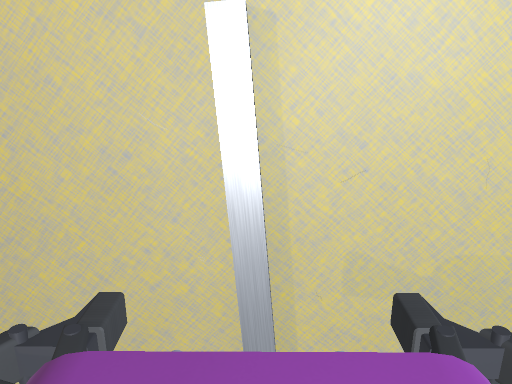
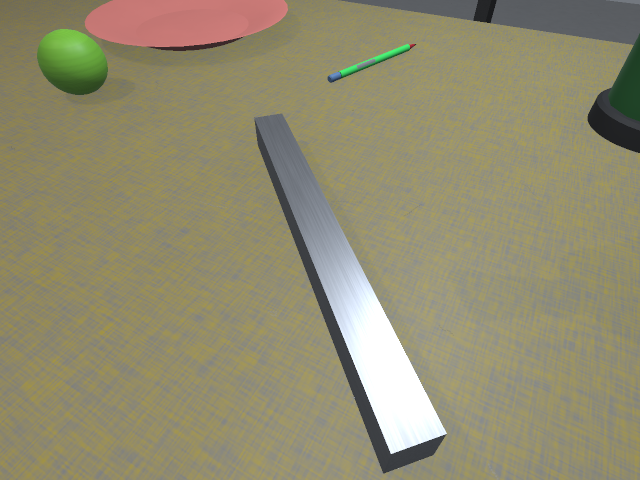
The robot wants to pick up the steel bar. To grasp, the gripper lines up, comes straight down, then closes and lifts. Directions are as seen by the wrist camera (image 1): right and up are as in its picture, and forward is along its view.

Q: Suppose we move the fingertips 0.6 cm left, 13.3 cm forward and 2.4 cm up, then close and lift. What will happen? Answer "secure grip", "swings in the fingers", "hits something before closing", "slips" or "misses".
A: secure grip

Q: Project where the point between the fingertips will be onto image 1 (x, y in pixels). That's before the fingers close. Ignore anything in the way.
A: (248, 213)
